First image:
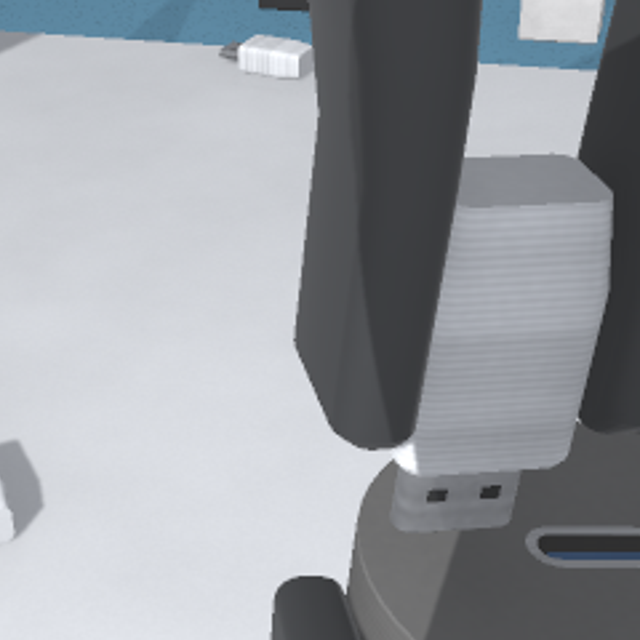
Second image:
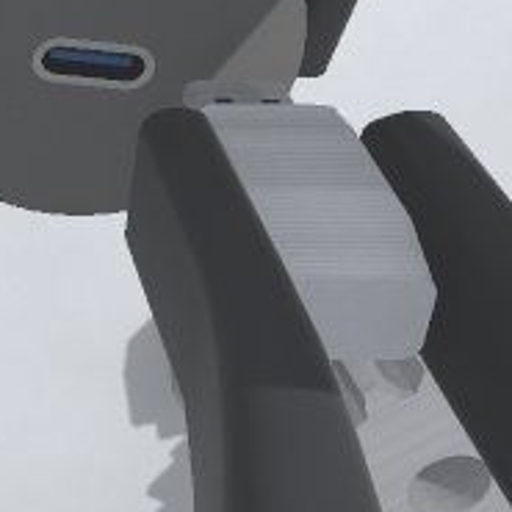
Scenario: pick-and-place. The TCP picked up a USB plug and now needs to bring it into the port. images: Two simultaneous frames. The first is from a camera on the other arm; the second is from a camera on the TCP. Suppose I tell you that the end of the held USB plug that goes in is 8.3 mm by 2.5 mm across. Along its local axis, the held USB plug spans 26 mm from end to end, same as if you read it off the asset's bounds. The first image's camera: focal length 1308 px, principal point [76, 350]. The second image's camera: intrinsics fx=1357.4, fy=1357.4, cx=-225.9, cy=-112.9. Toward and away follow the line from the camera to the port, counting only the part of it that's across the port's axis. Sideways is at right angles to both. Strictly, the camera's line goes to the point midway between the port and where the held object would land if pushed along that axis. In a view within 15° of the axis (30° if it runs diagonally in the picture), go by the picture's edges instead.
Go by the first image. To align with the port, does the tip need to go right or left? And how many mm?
Right, 9.8 mm
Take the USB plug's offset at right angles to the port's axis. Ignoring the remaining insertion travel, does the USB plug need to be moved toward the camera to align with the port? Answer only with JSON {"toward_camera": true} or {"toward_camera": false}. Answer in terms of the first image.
{"toward_camera": false}
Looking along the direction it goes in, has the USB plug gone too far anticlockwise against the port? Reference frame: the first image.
Yes
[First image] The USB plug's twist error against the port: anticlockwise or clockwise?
The twist error is anticlockwise.
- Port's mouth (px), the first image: [598, 547]
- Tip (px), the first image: [449, 520]
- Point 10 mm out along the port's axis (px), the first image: [631, 430]
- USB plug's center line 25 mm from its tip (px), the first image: [514, 188]
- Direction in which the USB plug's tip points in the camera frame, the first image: [0.00, 0.84, 0.54]
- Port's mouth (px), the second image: [93, 63]
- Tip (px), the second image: [233, 92]
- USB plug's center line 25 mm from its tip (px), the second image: [349, 313]
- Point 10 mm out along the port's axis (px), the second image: [120, 135]
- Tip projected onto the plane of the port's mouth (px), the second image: [224, 75]
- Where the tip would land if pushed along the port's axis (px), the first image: [444, 548]
